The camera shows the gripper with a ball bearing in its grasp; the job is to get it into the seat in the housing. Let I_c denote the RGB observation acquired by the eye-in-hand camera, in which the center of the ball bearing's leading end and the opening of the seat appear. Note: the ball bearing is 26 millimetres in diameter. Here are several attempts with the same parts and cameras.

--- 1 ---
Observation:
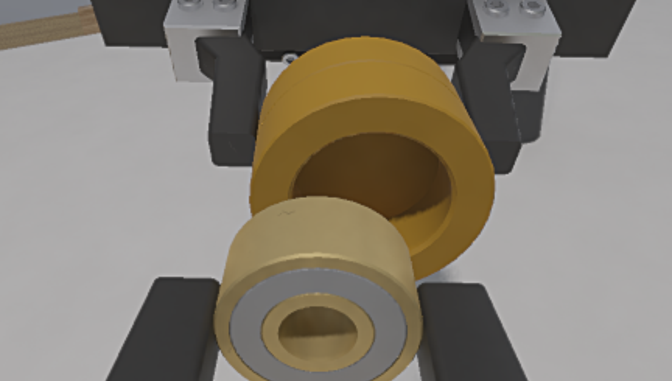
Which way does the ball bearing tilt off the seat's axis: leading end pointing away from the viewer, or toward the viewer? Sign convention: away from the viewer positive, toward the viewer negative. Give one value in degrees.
2
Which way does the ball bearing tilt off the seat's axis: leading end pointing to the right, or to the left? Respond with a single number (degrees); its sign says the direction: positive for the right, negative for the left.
2
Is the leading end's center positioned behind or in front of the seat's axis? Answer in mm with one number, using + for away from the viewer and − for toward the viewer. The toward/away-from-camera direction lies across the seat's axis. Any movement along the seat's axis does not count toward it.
-1.0
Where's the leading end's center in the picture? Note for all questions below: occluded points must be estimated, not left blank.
(318, 271)

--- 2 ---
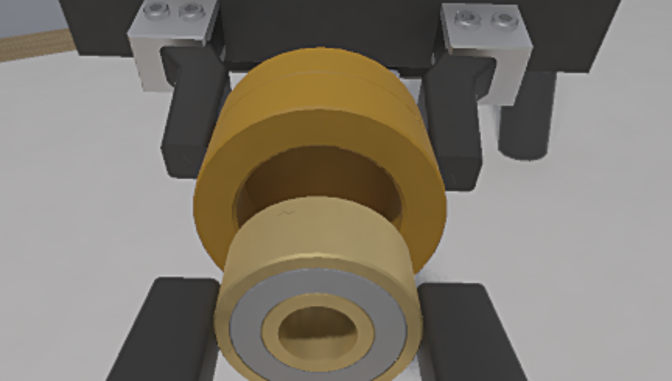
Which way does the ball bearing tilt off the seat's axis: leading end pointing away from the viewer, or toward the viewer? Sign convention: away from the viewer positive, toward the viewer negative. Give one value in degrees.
0
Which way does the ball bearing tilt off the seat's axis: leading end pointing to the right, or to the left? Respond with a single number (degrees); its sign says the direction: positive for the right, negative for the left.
0
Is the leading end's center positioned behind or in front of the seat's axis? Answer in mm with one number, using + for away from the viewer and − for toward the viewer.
0.0
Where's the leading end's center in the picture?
(318, 271)

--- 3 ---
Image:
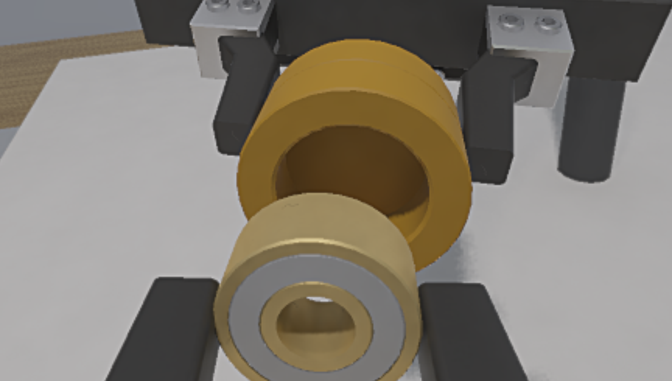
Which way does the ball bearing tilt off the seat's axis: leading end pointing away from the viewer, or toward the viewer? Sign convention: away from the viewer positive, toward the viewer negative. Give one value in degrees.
6
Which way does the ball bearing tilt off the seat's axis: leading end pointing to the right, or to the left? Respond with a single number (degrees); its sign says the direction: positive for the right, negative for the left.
-2
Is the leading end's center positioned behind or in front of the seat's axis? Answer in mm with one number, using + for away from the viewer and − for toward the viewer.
0.3
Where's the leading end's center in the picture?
(321, 273)

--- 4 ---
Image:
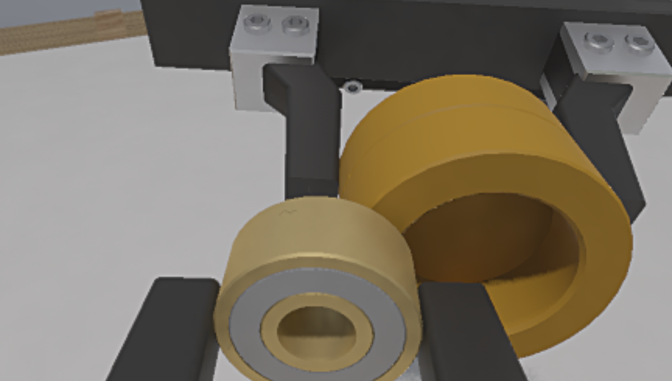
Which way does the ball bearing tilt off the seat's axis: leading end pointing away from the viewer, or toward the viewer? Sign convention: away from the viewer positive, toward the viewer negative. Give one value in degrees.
1
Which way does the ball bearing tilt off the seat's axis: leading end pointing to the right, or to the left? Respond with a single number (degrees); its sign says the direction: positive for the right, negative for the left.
2
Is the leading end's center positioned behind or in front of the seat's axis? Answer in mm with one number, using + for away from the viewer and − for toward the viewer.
-5.1
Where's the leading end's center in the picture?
(320, 271)

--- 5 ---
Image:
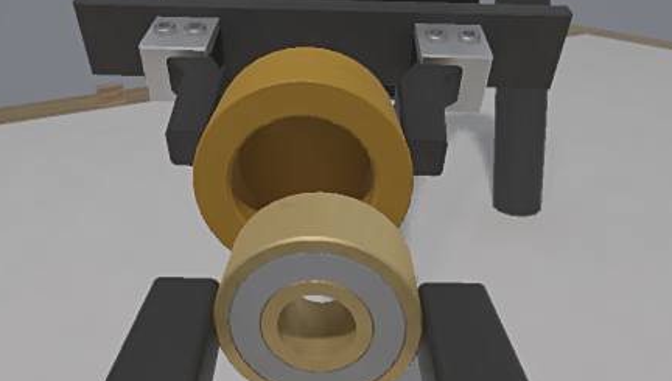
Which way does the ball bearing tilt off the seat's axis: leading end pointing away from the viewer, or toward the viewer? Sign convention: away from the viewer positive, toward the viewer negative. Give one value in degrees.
0
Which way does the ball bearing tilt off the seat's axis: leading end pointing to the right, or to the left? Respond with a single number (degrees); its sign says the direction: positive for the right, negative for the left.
3
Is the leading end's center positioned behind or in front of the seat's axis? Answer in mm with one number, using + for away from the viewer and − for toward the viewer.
0.9
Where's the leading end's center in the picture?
(320, 273)

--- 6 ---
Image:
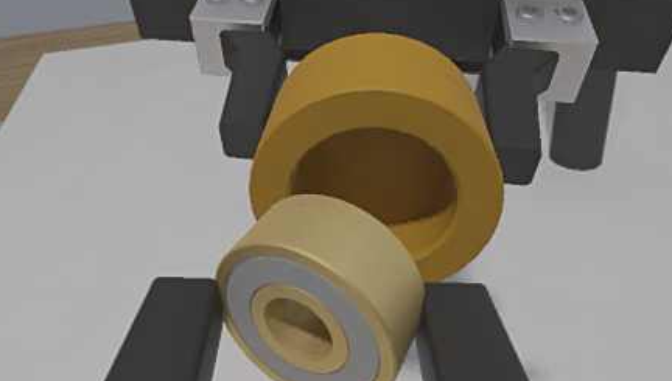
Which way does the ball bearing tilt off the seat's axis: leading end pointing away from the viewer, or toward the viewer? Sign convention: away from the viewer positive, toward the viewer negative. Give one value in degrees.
0
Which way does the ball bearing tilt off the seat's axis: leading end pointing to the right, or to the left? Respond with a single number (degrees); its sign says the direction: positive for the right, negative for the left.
22
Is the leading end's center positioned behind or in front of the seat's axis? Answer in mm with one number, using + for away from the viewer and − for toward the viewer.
2.3
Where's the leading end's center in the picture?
(335, 274)

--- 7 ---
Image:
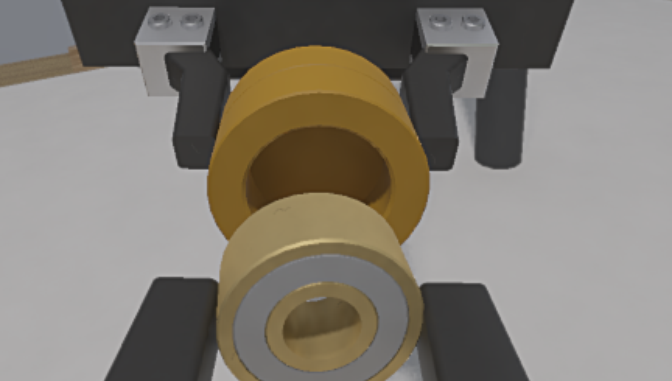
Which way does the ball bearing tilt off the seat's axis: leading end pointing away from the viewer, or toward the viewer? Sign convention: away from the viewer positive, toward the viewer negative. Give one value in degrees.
4
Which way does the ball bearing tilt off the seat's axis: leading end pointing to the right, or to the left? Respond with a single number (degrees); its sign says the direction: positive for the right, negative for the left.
-5
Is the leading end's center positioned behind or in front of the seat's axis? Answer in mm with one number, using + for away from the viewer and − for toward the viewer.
-2.1
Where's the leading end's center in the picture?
(312, 273)

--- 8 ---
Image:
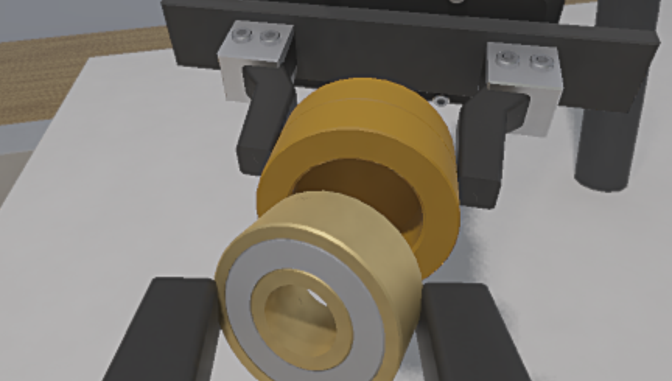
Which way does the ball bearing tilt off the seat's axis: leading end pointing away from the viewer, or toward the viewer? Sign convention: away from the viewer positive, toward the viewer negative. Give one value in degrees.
10
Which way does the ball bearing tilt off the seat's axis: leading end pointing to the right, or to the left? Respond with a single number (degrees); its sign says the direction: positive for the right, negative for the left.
15
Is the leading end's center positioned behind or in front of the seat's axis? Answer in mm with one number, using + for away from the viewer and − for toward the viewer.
-11.8
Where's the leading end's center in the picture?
(332, 277)
